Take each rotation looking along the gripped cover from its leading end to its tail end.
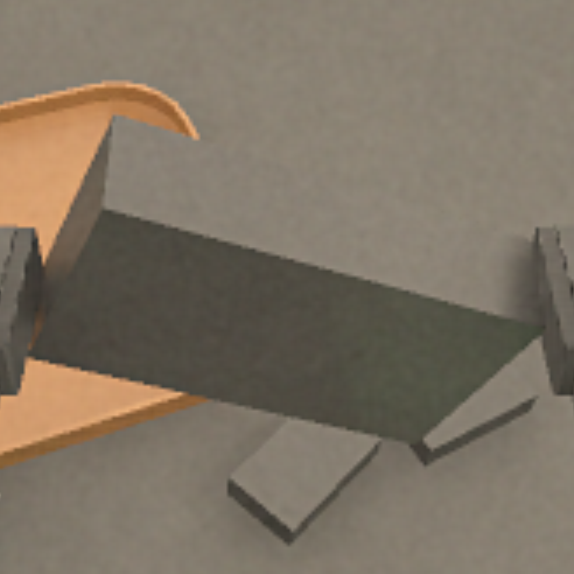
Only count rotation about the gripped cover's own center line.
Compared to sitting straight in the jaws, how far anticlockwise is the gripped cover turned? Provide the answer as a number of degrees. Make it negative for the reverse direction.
24.1
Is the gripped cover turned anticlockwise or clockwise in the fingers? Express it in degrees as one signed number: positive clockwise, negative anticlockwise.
-24.1
